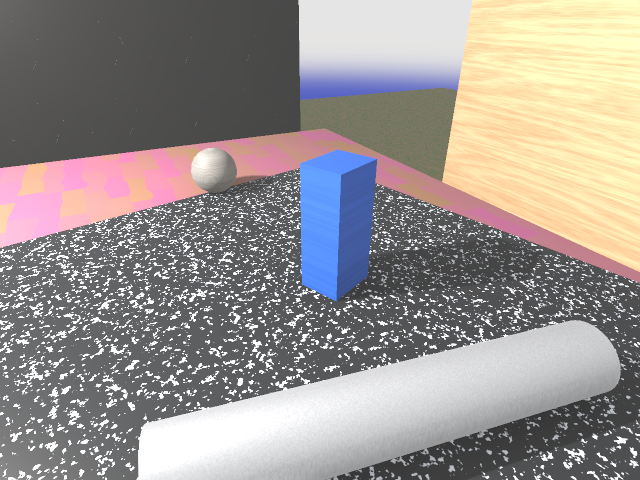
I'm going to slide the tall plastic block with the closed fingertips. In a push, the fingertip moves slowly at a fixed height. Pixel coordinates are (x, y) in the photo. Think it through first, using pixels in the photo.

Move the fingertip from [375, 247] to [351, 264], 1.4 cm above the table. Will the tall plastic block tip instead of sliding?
Center of mass: [337, 225]
The push is 1.4 cm up, and the edge of the base is 2.0 cm past the center of mass.
Tipping takes table friction over about 1.4, and most tables have less.
Answer: No
